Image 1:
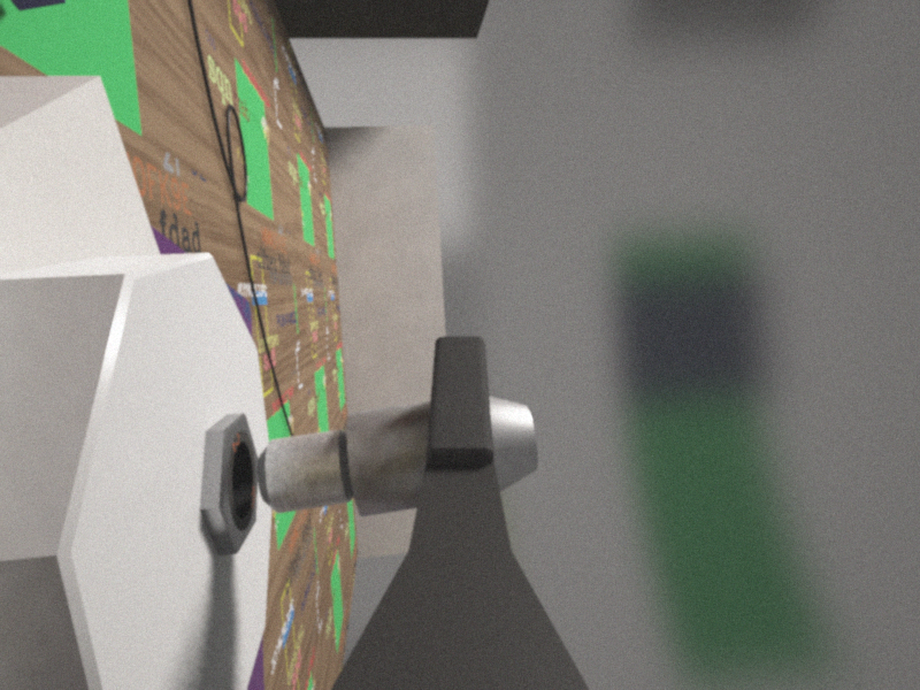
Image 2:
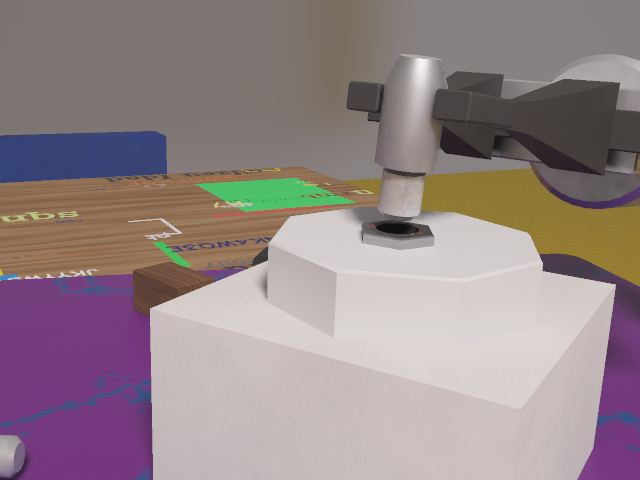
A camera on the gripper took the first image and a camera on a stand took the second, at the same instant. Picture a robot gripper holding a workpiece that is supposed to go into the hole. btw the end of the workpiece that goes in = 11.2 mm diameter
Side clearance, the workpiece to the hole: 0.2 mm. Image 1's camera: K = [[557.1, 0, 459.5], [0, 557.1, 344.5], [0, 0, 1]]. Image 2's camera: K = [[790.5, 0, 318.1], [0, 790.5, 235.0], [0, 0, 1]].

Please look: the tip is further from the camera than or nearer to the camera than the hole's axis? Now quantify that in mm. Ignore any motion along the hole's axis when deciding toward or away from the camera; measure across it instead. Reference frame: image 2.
0 mm
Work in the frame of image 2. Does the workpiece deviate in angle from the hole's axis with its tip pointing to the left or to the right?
Left
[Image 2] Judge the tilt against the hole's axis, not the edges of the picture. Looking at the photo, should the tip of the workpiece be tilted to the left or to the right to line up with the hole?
To the right.
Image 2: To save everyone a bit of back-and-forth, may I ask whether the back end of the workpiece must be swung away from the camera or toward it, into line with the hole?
Away
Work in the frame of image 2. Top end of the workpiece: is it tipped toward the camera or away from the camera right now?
toward
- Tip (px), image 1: [265, 477]
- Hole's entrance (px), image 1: [242, 479]
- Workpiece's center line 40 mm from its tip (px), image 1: [520, 438]
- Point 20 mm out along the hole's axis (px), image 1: [374, 467]
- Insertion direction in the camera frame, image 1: [-0.99, 0.06, -0.12]
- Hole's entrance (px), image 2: [397, 228]
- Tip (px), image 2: [397, 216]
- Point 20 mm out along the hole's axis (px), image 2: [402, 153]
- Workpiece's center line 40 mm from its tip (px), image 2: [419, 63]
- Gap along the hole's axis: 3 mm
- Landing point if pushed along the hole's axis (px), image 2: [397, 228]
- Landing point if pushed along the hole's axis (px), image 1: [243, 479]
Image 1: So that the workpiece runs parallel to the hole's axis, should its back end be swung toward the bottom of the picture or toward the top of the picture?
Down
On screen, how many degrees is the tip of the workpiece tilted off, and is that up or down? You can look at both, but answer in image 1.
4°, down
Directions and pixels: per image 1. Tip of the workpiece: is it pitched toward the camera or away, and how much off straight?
Away, 3°
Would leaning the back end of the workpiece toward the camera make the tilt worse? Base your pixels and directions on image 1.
Yes
